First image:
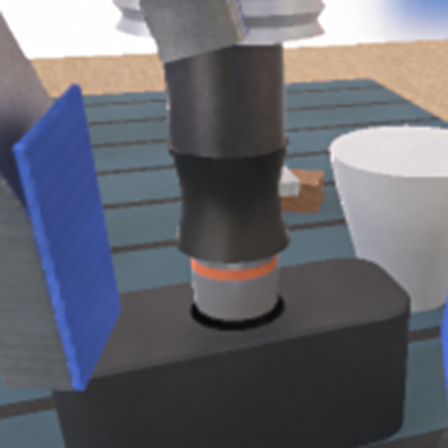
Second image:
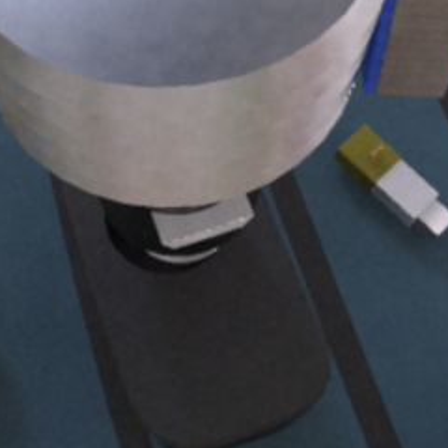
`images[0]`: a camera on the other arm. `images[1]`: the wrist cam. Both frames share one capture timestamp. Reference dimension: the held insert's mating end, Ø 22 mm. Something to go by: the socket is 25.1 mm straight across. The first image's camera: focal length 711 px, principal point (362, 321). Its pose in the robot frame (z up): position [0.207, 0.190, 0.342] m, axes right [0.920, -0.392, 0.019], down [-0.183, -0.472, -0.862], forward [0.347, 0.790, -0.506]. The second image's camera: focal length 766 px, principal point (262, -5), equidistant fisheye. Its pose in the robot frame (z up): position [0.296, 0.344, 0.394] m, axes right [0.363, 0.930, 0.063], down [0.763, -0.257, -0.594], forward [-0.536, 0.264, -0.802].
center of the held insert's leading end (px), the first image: (236, 300)
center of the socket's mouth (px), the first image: (238, 306)
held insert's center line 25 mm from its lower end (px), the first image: (232, 212)
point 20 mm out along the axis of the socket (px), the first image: (232, 237)
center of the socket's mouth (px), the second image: (166, 213)
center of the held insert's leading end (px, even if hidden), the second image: (180, 210)
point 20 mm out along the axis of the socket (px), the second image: (161, 175)
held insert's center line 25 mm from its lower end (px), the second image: (177, 163)
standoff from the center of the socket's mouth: 0.4 mm
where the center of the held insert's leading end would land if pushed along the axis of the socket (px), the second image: (180, 211)
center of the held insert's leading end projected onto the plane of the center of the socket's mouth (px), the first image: (236, 302)
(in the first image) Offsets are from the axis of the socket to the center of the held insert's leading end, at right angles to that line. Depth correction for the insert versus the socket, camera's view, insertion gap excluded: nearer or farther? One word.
nearer
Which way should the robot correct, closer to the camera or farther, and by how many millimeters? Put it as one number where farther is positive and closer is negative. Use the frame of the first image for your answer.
-2.7 mm
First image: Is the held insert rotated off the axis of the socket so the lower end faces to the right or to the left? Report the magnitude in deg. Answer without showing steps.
1° left
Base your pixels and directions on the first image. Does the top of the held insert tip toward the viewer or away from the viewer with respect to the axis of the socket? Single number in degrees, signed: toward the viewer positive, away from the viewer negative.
-1
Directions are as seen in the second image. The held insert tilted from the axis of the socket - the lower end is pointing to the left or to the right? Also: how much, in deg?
1° left
